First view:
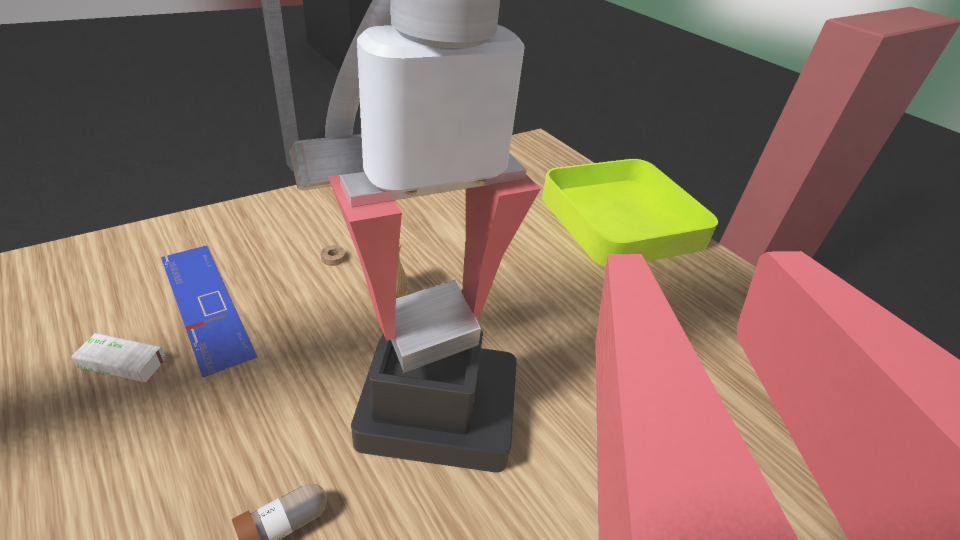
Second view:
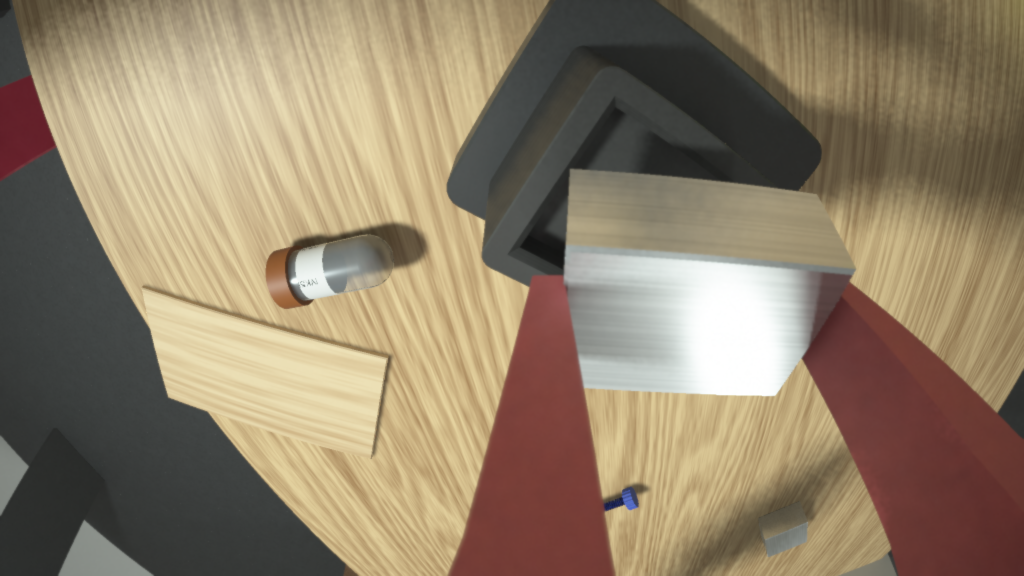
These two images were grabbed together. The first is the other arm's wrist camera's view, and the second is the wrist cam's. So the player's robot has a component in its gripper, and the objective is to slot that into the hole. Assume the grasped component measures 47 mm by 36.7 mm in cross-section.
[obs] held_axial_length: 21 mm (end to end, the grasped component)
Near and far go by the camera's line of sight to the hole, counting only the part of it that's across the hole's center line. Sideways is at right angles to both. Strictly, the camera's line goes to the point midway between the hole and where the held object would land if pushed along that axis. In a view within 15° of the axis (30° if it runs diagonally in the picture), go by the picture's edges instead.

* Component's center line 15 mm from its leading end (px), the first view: (430, 321)
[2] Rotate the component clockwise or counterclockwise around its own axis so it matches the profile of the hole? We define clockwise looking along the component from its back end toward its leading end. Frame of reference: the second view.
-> Clockwise
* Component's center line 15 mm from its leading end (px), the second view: (691, 310)
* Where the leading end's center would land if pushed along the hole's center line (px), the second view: (664, 224)
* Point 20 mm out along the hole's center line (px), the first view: (429, 330)
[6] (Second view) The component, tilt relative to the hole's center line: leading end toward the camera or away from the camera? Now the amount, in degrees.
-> Toward, 6°
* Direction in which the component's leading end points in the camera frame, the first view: [-0.07, 0.59, 0.81]
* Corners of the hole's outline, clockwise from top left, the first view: (396, 325), (471, 335), (463, 382), (382, 371)
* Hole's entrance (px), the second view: (654, 236)
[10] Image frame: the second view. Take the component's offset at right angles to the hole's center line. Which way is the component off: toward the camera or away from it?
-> Toward the camera, 2 mm.
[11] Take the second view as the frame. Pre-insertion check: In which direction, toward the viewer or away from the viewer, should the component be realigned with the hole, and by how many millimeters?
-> Away from the viewer, 2 mm
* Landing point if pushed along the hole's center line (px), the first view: (430, 348)
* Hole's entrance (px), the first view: (428, 352)
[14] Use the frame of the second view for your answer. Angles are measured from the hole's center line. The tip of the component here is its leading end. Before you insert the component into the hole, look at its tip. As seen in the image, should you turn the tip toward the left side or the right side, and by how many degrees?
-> The left side, 13 degrees
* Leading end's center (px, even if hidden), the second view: (681, 253)
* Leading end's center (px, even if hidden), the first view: (430, 333)
